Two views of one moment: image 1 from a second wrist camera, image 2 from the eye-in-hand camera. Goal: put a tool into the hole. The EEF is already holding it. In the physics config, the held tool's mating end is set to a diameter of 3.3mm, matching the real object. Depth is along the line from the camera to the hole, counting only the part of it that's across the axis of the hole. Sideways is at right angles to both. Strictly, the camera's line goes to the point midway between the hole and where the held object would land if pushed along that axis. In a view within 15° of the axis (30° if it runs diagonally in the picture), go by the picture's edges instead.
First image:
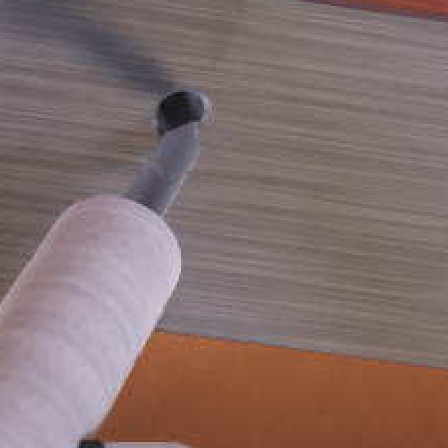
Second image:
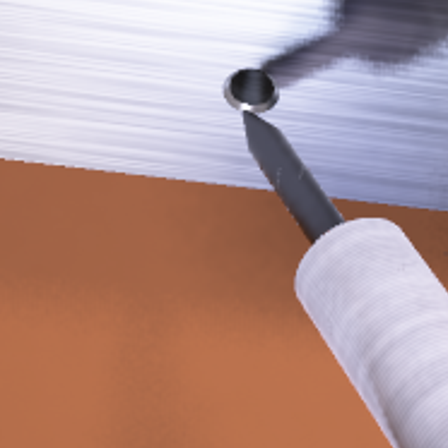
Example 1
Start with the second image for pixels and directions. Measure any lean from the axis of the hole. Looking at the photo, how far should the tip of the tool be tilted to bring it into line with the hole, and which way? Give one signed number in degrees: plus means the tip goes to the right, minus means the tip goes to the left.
27°

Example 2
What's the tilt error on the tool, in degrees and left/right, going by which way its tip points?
27° left

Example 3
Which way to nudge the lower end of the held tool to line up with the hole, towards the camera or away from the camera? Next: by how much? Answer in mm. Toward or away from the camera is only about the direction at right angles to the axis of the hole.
0.5 mm towards
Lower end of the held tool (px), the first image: [193, 123]
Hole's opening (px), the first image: [181, 114]
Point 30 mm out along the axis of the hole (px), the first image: [279, 329]
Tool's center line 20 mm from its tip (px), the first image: [122, 242]
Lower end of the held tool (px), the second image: [244, 110]
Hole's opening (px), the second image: [251, 91]
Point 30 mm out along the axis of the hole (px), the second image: [215, 342]
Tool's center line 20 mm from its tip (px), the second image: [341, 252]
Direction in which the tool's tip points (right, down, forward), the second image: [-0.46, -0.58, 0.67]
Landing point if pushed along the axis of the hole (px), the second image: [246, 95]
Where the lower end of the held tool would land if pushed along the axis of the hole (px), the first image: [187, 110]
